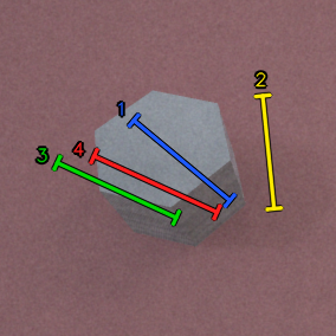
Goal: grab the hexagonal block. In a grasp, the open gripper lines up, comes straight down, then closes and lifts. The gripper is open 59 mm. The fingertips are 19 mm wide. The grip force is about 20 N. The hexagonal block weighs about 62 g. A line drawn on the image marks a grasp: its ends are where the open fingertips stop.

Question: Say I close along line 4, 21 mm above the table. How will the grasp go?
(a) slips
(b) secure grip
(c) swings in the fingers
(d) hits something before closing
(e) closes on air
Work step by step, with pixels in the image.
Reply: Open fingertips: (94, 156) and (217, 212)
Way in: clear.
The fingers overlap it by 14 mm from their tips.
Width at the pads: 51 mm
Once gripped, the pads press on it about 10° from head-on.
Weight: about 62 g
Center of mass: (174, 169), 10 mm horizontally from the middle of where it's gripped
The pads can hold that.
Answer: b
